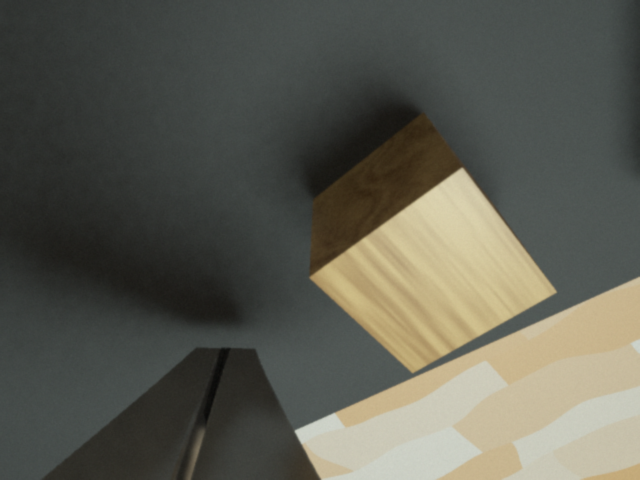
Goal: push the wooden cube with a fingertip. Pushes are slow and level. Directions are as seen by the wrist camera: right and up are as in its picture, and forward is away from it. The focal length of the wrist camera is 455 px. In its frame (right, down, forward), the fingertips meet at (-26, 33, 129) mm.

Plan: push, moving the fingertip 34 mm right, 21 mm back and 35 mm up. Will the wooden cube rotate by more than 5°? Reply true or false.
true

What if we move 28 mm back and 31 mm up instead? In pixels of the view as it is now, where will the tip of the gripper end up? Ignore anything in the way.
(201, 249)

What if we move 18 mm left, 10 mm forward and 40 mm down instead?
(174, 477)

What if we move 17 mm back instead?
(212, 372)

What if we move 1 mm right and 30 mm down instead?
(231, 461)

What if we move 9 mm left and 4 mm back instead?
(189, 359)
